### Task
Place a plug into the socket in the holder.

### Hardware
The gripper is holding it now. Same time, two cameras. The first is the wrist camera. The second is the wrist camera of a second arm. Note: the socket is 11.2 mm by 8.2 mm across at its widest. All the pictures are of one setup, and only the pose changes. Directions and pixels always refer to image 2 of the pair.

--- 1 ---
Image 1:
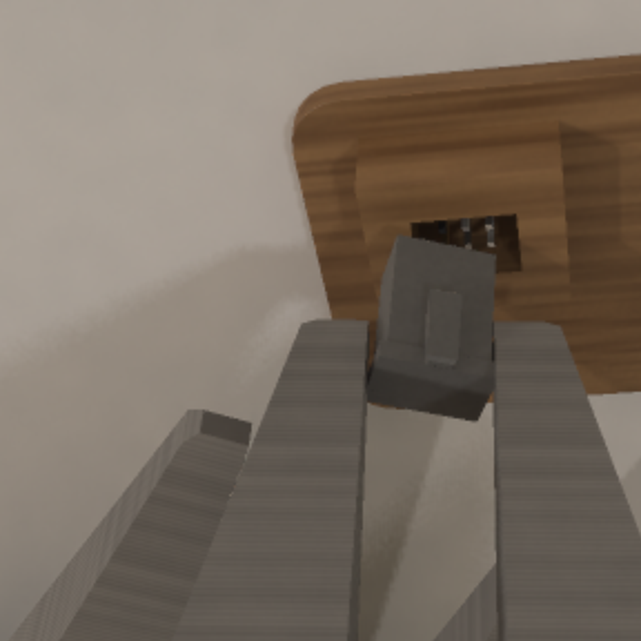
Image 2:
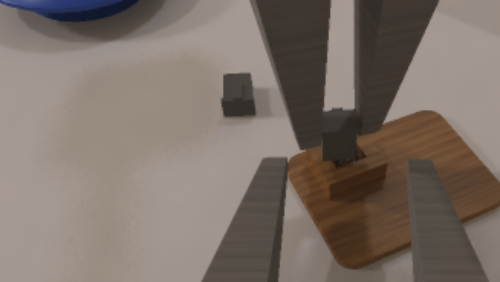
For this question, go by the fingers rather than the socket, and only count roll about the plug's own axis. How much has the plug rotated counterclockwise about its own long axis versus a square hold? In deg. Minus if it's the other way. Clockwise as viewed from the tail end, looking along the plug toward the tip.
-14
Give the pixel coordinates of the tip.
(337, 150)
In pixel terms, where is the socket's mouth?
(346, 154)

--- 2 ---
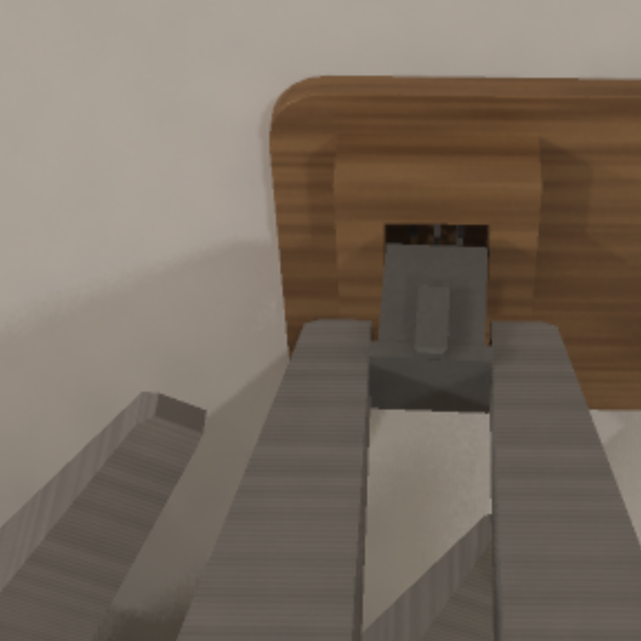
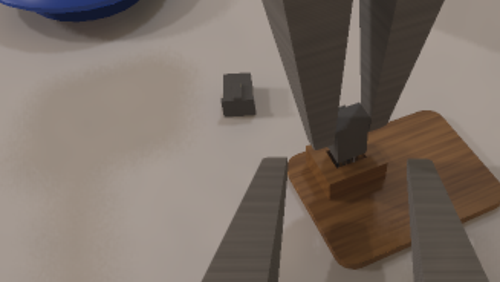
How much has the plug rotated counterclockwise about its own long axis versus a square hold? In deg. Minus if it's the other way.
0
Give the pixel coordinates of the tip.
(346, 150)
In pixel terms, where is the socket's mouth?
(346, 154)

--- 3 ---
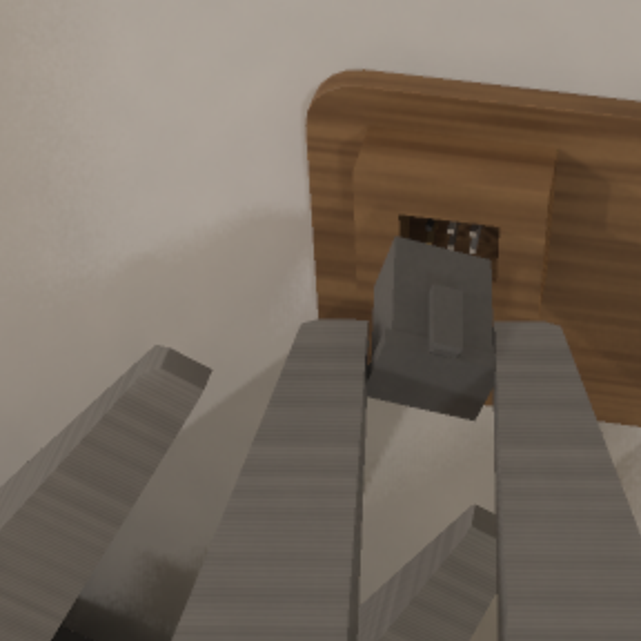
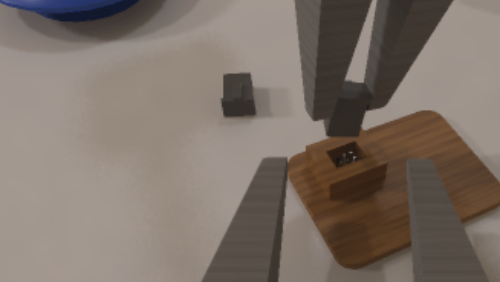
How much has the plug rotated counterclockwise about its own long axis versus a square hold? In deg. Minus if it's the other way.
-18
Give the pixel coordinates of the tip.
(340, 129)
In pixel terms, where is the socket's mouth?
(346, 154)

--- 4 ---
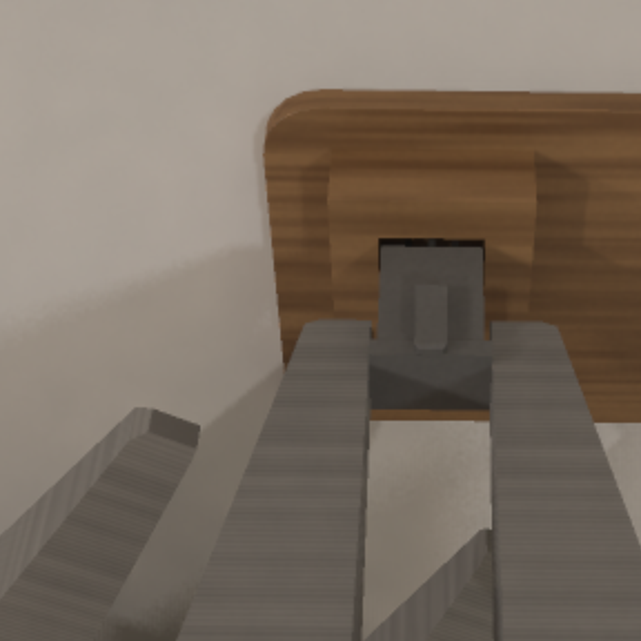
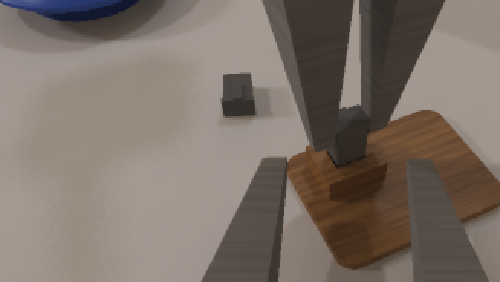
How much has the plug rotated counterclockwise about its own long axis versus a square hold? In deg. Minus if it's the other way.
0
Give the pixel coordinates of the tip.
(346, 153)
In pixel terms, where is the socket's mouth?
(346, 154)
